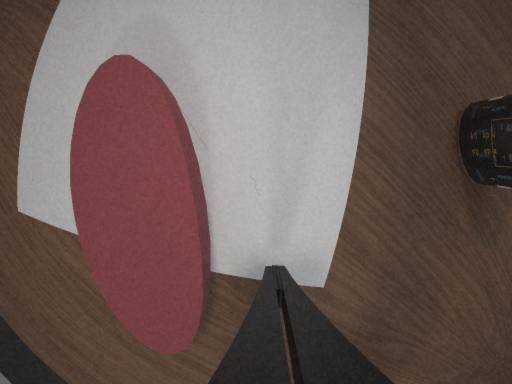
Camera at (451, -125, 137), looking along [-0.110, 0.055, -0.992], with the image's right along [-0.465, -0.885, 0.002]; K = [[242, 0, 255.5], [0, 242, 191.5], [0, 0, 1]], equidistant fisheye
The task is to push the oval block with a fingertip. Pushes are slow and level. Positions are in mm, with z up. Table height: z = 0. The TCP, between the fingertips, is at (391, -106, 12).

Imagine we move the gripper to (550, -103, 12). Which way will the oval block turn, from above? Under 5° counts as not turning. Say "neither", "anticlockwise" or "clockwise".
neither
